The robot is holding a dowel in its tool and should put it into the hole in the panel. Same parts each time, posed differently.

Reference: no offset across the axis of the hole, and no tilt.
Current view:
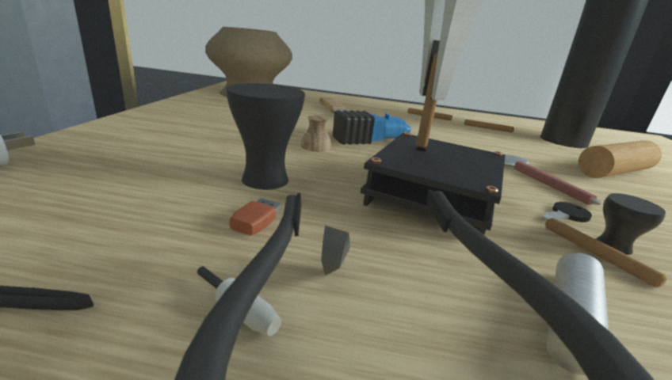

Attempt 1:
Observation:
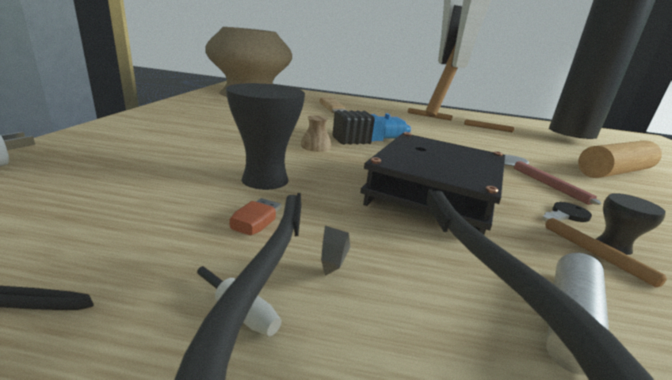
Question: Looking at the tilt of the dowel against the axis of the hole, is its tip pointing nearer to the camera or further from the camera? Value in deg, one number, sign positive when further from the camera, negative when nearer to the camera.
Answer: -20
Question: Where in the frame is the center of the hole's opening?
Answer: (420, 149)

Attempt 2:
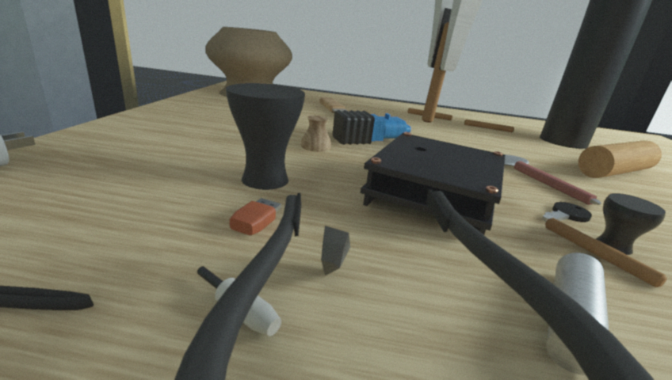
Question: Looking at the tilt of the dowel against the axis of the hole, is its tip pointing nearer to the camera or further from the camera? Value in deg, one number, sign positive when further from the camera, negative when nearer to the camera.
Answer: -3
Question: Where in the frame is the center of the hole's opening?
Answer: (420, 149)

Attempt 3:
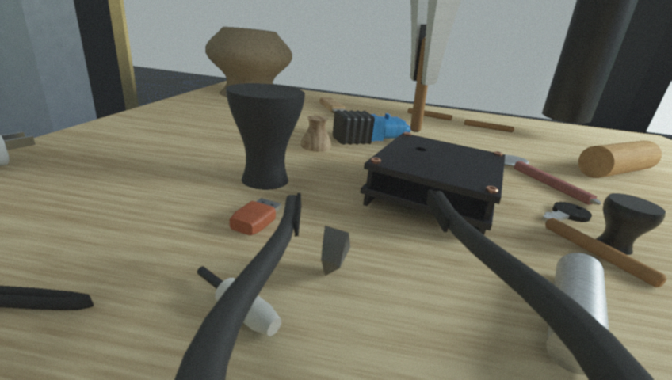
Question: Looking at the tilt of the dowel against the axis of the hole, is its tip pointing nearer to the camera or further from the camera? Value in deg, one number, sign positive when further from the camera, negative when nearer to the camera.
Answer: 5
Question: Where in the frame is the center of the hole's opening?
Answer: (420, 149)

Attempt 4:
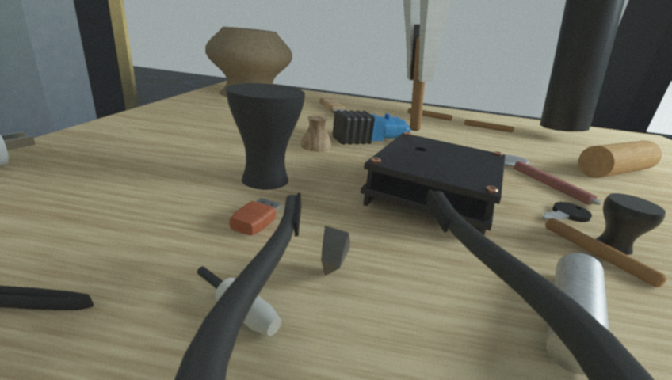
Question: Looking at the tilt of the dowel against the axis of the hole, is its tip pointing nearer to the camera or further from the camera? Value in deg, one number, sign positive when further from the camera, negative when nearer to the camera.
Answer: 0
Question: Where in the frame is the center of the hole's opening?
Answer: (420, 149)
